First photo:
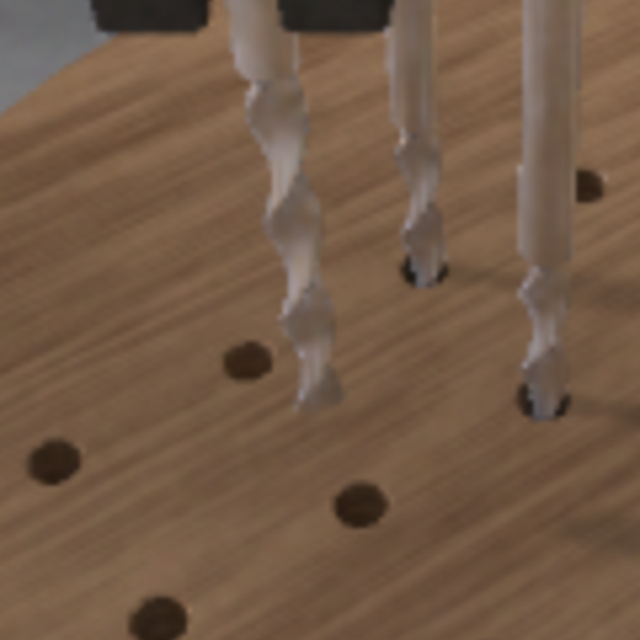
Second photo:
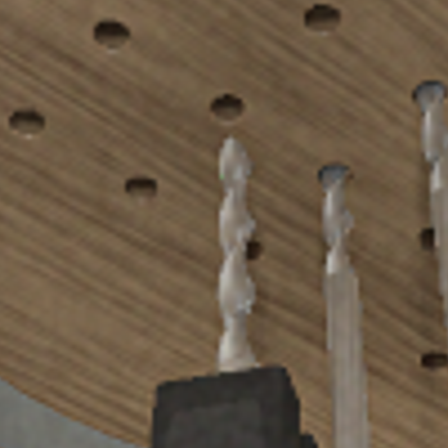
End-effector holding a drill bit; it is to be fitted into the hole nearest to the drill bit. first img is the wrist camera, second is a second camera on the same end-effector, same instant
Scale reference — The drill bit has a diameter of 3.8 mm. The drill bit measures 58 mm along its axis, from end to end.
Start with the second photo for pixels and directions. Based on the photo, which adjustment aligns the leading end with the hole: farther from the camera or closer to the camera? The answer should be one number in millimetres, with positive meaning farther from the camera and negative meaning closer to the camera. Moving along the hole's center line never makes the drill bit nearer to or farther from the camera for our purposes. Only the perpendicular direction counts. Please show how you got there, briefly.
The second photo: leading end at (236, 148), hole at (227, 109)
The first photo: leading end at (319, 402), hole at (361, 503)
Let g be the gap along the axis, d the offset away from the second photo's camera, and s the offset to the right in the second photo
s ≈ 1.1 mm
In the second photo it looks 4.4 mm out along the axis: 0.64 g + 0.77 d = 4.4
In the first photo it looks 7.6 mm out along the axis: 0.56 g - 0.35 d + 0.75 s = 7.6
Solving: g = 10.3 mm, d = -2.9 mm
=> 2.9

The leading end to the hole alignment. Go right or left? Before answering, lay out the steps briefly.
Leading end at (236, 148), hole at (227, 109)
Gap along the axis ≈ 10.3 mm
Pushed straight in, it lands at (237, 90)
Its miss has a component of 9.3 px right
Scale that way ≈ 8.35 px/mm
Offset = 9.3 / 8.35 = 1.1 mm
=> Left
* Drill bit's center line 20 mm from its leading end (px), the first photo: (290, 209)
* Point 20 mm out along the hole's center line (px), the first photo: (342, 339)
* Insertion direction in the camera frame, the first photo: [-0.01, 0.66, 0.75]
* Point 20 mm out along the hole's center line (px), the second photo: (224, 226)
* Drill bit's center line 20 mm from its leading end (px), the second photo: (236, 276)
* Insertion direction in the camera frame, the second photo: [0.00, -0.63, 0.78]
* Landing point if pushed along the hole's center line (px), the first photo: (330, 483)

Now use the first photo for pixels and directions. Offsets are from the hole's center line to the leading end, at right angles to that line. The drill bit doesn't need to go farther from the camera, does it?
No, it doesn't.

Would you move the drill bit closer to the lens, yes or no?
Yes
